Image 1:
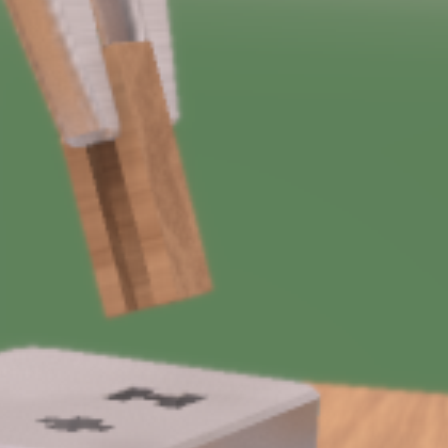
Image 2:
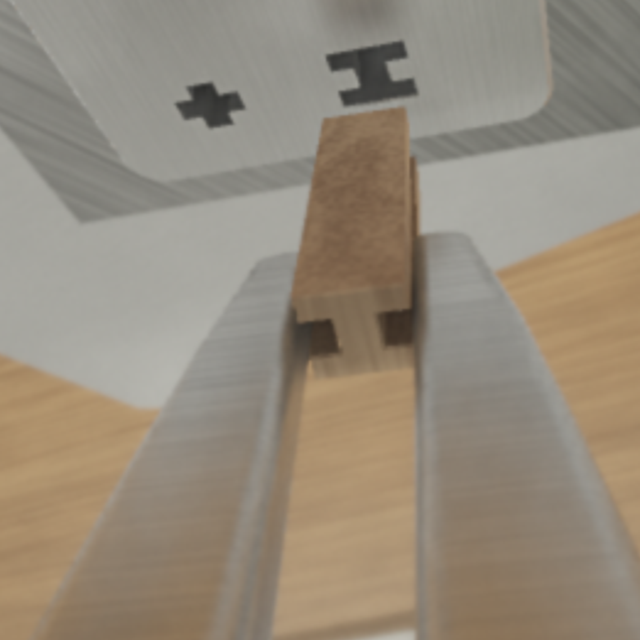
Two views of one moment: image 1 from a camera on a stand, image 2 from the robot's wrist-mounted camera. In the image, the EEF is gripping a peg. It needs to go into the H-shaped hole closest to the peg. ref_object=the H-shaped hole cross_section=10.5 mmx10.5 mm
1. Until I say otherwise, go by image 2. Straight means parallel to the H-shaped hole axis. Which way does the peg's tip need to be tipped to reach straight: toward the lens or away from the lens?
Toward the lens, by 19°.
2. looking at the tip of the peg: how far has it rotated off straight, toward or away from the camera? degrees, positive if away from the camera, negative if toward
+19°
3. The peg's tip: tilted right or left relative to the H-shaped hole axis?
Right
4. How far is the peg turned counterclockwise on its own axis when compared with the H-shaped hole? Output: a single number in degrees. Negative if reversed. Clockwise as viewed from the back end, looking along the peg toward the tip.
-2
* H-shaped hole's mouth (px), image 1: [154, 396]
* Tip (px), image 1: [160, 304]
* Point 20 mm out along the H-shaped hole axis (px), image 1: [164, 238]
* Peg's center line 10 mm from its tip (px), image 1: [140, 226]
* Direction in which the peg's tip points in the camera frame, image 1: [0.25, 0.96, 0.12]
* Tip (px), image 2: [372, 146]
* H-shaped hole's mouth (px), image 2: [372, 76]
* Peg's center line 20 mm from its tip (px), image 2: [364, 250]
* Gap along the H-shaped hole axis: 11.8 mm
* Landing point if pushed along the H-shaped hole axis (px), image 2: [368, 78]
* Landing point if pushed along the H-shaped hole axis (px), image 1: [154, 397]
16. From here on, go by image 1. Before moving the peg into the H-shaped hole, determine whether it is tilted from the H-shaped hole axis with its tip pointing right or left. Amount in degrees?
Right, 18 deg
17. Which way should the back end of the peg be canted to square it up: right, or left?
It should be canted right.
